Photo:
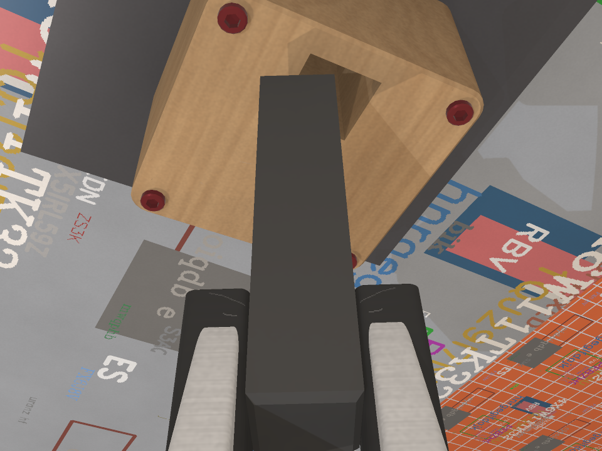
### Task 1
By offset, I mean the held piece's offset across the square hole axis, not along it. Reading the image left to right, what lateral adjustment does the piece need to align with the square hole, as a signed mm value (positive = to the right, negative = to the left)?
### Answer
+6 mm
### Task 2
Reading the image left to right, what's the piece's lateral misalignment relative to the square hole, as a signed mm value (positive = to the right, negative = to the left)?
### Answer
-6 mm
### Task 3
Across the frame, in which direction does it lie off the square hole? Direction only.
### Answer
left
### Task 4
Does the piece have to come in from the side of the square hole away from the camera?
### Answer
No
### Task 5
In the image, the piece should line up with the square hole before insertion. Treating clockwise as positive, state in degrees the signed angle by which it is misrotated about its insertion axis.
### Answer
-27°
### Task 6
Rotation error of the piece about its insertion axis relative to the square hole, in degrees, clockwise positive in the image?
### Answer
-27
